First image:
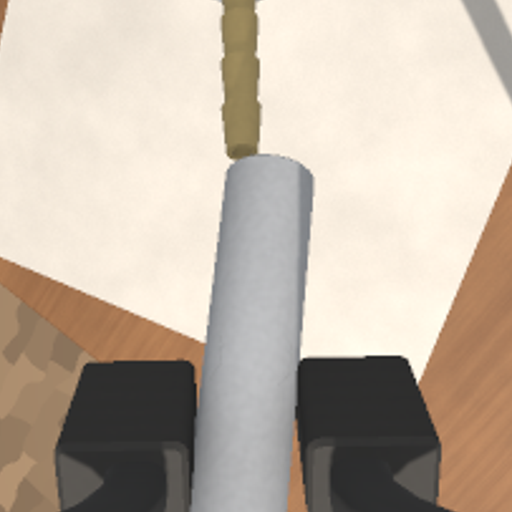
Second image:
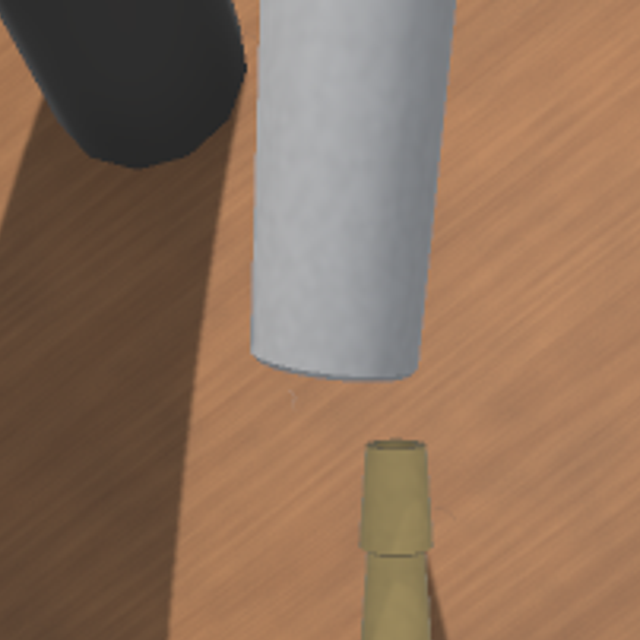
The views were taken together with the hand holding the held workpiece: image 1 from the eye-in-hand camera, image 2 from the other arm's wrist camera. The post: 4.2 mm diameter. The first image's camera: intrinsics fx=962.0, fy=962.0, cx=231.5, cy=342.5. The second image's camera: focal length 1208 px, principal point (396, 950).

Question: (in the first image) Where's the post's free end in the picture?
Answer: (242, 152)
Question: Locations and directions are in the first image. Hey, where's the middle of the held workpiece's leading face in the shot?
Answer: (270, 176)
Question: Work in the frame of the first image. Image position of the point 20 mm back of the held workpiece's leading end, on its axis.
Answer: (250, 368)
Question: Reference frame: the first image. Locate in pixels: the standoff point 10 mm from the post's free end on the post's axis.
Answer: (244, 241)
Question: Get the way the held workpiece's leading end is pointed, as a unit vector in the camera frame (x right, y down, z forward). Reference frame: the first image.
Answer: [0.10, -0.93, 0.35]
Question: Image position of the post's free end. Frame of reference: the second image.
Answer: (396, 444)
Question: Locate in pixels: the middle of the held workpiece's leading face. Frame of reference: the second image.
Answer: (334, 364)
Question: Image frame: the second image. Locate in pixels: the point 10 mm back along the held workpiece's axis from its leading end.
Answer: (349, 133)
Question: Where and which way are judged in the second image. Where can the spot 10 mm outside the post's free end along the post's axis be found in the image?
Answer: (396, 228)
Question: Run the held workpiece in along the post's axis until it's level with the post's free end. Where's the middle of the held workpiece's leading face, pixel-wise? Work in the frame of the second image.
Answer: (336, 445)
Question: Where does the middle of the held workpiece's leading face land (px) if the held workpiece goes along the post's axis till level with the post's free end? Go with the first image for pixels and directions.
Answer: (269, 142)
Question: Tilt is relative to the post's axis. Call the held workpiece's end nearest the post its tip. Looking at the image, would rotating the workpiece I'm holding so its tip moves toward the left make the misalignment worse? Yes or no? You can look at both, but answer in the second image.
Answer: Yes
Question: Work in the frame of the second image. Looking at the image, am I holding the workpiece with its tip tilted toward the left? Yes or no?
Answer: Yes
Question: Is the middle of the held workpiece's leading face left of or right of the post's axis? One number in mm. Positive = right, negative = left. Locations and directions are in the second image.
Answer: -3
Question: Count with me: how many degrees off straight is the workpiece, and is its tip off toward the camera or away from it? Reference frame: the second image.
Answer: 3 degrees, away from the camera.
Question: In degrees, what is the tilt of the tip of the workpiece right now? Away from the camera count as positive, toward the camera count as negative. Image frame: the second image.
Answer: +3°
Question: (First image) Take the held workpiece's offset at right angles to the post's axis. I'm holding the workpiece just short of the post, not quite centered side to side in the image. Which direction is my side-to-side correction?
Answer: Leftward.
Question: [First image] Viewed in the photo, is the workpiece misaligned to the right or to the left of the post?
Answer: Right
